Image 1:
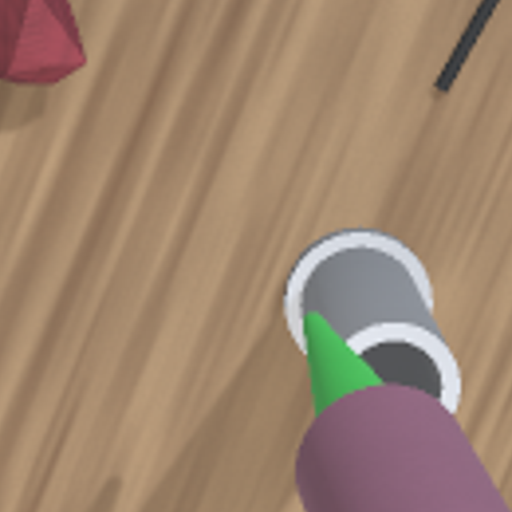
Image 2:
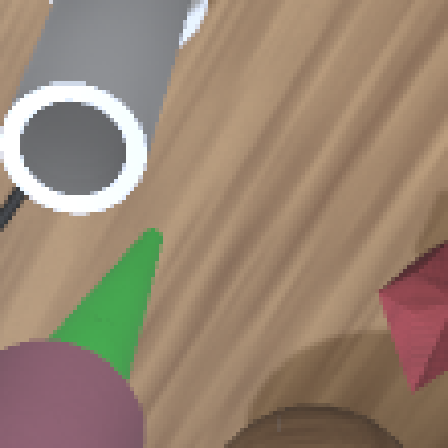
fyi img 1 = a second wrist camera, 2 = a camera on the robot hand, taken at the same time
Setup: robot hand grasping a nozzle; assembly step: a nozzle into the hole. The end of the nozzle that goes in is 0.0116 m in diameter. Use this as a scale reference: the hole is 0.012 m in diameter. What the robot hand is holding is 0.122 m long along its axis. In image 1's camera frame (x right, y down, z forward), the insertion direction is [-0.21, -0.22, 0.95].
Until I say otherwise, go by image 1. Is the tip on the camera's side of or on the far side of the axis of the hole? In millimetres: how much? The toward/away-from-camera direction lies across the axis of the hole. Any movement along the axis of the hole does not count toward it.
11.7 mm to the camera's side
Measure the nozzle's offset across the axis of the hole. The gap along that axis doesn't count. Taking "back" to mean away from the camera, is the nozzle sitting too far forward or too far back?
too far forward
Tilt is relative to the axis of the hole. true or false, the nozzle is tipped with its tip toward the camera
true
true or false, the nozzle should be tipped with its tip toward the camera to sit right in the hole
false
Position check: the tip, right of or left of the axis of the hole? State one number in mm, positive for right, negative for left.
-6.4
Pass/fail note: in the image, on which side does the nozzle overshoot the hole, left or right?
Left
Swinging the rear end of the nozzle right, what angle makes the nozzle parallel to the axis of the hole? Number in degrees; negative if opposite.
-3
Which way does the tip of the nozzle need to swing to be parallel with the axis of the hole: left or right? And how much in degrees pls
3 degrees right
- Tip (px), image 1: (312,321)
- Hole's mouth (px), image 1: (392,388)
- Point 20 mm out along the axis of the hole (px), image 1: (411,436)
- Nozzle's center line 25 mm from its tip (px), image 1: (349,398)
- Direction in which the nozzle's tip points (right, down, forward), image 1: [-0.29, -0.31, 0.90]
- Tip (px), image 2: (152,238)
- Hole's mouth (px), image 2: (73,149)
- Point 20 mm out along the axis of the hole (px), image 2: (42,238)
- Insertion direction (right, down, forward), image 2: [0.22, -0.52, 0.83]
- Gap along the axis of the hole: 1.9 mm
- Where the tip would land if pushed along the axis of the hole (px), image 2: (154,229)
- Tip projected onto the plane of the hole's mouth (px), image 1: (310,317)
